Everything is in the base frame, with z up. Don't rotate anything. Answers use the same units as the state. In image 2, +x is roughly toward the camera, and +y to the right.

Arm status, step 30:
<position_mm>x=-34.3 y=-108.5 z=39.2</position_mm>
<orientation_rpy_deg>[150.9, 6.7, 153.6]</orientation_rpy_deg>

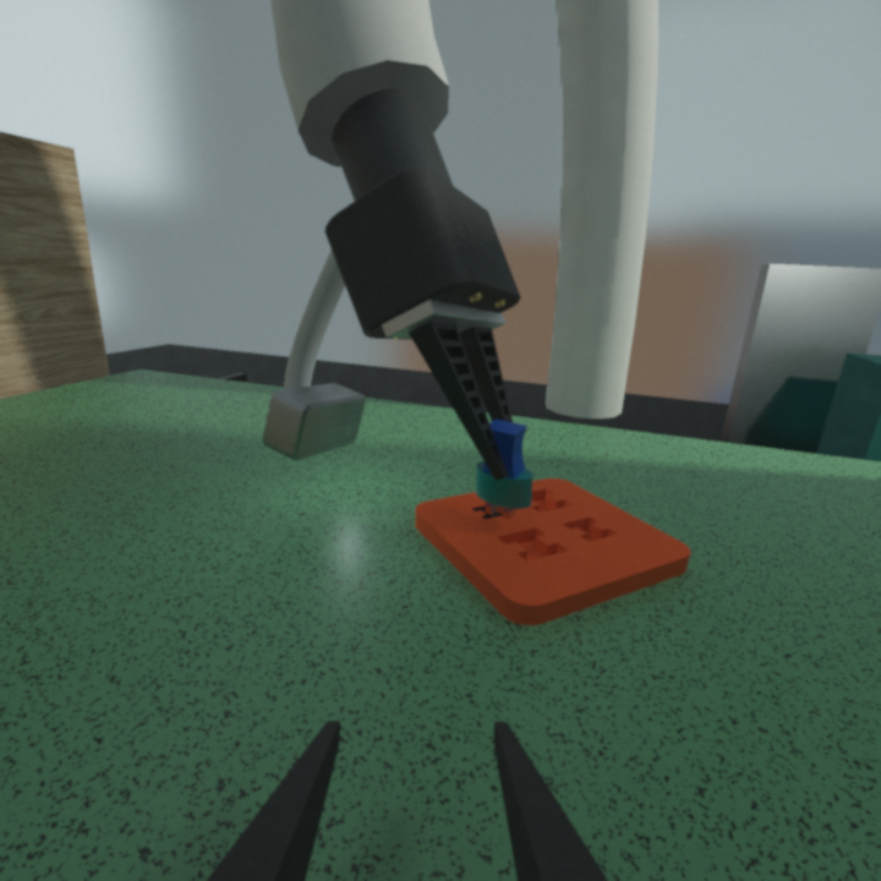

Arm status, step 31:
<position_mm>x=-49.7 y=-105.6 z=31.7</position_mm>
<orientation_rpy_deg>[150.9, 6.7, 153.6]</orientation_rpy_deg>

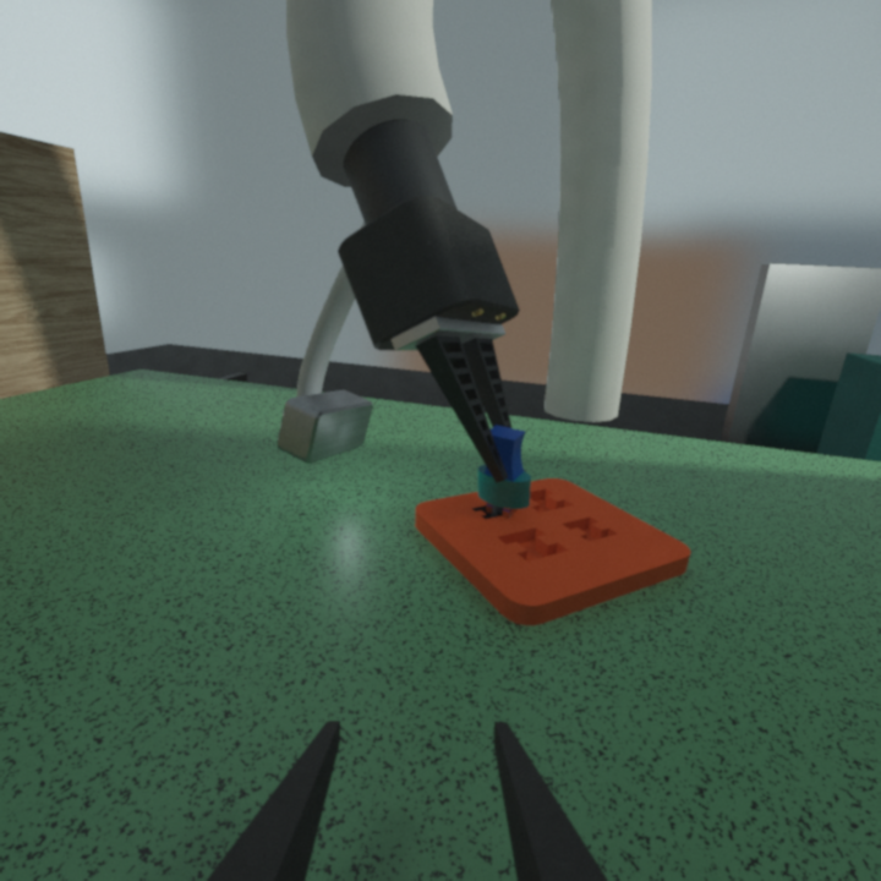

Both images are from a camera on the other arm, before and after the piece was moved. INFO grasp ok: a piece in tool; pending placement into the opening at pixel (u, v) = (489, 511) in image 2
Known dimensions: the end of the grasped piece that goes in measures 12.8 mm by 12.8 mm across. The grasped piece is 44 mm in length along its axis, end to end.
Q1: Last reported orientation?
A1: [150.9, 6.7, 153.6]

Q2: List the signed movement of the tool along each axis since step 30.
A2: x=-15.4 y=2.9 z=-7.5

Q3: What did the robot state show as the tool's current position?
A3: x=-49.7 y=-105.6 z=31.7
